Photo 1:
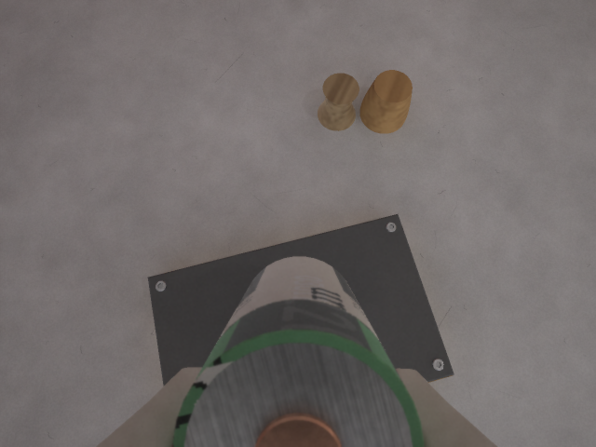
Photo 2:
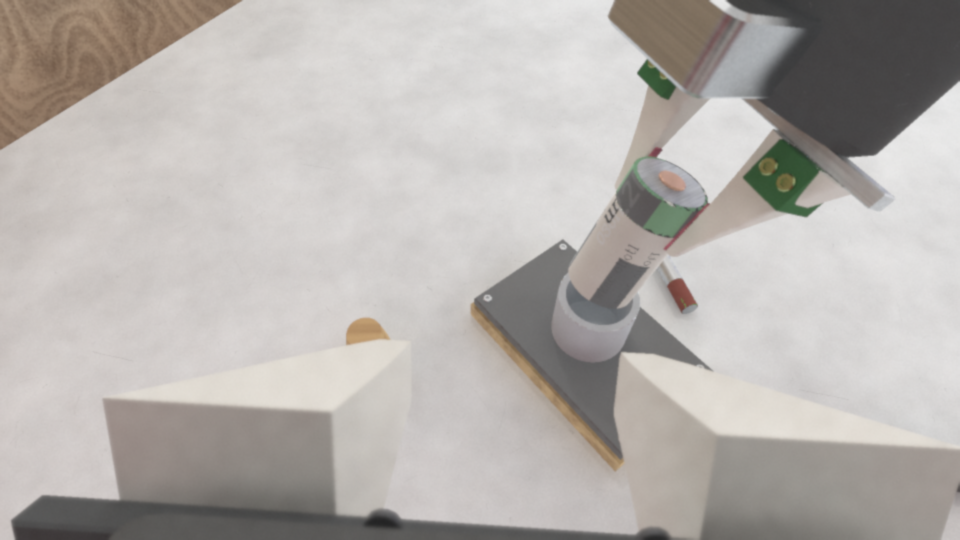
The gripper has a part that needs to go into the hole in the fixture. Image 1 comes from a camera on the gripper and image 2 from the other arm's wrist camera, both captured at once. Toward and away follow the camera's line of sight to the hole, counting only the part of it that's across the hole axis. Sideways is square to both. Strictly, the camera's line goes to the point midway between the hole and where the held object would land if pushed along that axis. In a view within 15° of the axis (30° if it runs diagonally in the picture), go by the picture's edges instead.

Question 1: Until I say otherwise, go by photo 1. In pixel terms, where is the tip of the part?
(299, 312)

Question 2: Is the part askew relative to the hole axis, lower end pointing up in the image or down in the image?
up

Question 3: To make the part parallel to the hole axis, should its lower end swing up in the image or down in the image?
down

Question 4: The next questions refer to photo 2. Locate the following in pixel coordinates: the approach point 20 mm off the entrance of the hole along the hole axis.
(606, 272)

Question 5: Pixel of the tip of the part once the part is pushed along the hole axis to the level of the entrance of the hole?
(594, 299)

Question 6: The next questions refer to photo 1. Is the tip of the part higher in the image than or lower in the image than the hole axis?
higher

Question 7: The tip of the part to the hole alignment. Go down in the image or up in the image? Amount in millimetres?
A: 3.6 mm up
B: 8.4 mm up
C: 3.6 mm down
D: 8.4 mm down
C

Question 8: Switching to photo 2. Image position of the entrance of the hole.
(599, 296)

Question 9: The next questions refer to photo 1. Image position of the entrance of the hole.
(302, 325)

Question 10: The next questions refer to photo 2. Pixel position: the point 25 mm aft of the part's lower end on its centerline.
(626, 244)

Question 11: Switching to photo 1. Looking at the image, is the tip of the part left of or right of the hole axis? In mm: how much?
0.9 mm left

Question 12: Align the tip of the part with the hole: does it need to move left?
no

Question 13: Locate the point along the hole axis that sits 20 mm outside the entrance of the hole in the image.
(302, 324)

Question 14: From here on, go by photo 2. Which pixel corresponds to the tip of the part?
(599, 281)

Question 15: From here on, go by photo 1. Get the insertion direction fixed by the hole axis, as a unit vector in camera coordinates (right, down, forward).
[0.00, 0.28, 0.96]

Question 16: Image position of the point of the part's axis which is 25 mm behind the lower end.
(299, 345)

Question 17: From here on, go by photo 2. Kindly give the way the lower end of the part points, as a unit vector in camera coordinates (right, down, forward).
[-0.32, 0.66, 0.68]

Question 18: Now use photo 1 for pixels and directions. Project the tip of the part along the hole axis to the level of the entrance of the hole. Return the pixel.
(299, 314)

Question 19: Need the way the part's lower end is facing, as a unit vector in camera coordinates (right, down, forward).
[0.00, -0.06, 1.00]

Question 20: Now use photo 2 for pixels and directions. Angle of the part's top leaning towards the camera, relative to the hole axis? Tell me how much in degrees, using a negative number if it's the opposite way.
-15

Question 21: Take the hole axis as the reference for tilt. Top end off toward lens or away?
away
